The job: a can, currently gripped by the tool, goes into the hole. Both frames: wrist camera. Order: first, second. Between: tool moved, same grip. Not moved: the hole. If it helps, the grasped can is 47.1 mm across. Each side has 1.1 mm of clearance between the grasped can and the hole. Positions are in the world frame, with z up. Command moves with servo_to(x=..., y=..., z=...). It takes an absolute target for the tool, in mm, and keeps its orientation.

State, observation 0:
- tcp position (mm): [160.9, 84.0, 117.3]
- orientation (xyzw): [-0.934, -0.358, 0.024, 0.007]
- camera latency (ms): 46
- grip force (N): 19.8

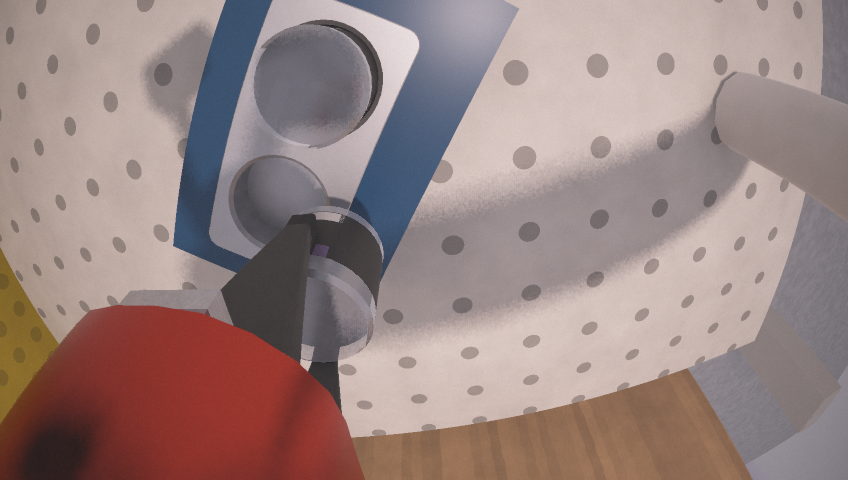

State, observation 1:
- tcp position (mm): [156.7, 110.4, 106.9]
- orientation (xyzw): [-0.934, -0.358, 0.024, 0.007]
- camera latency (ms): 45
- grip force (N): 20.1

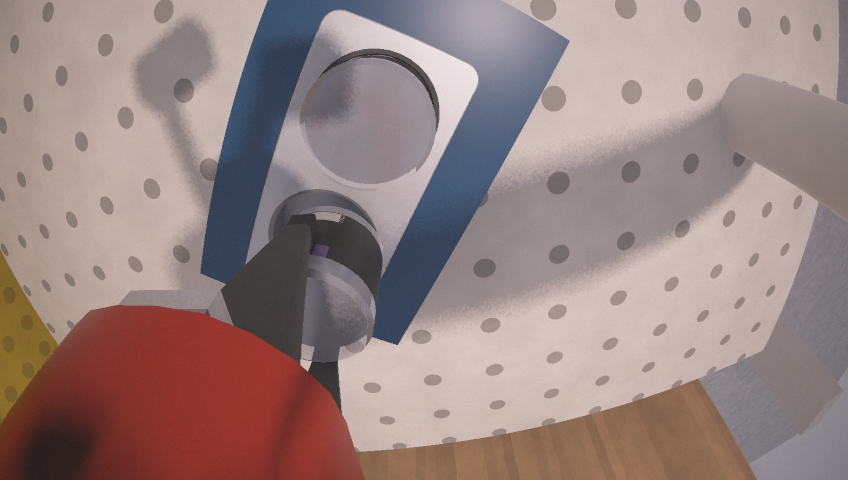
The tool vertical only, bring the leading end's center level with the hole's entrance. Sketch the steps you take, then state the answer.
Now at [156.7, 110.4, 106.9]
Move by [0.0, 0.0, -4.1]
x: 156.7 + 0.0 = 156.7
y: 110.4 + 0.0 = 110.4
z: 106.9 - 4.1 = 102.8
Answer: servo_to(x=156.7, y=110.4, z=102.8)
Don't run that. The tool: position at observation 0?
[160.9, 84.0, 117.3]
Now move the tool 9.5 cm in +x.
servo_to(x=251.7, y=110.4, z=106.9)
